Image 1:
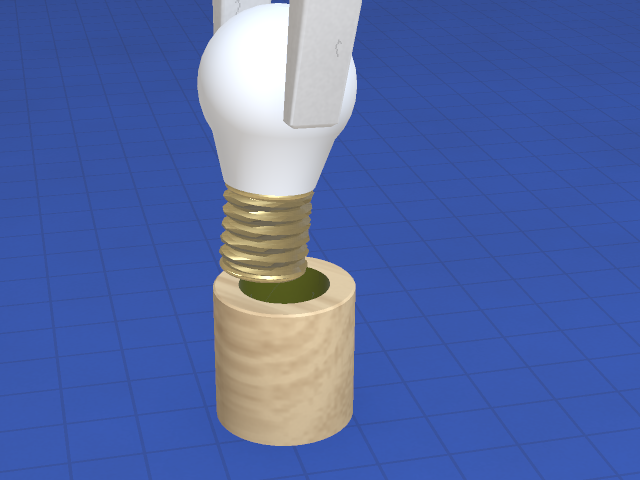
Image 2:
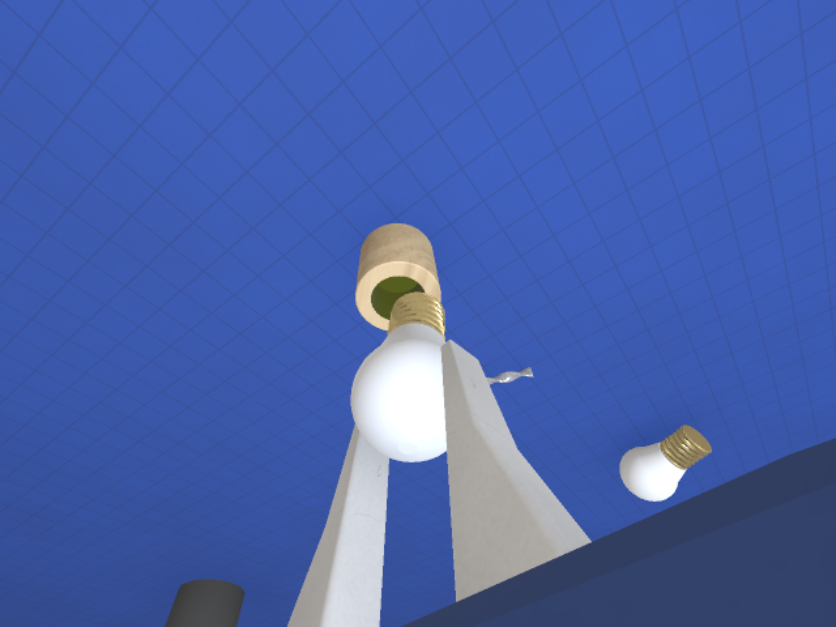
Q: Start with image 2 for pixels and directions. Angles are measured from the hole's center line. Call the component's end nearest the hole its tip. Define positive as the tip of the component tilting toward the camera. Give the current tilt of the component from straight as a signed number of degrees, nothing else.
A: -3

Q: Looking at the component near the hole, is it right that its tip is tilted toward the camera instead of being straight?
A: No

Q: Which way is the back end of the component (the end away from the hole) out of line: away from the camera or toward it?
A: Toward it

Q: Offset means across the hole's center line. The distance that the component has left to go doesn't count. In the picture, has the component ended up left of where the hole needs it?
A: No

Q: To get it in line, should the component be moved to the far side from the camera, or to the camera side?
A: To the camera side, 2.1 mm.

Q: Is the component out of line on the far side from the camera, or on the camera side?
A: On the far side from the camera, 2.1 mm.

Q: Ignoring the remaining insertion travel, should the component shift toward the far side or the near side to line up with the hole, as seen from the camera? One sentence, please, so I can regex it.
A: It should shift toward the near side.

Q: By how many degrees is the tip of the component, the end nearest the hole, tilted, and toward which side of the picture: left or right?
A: 6° to the right

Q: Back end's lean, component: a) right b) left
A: b
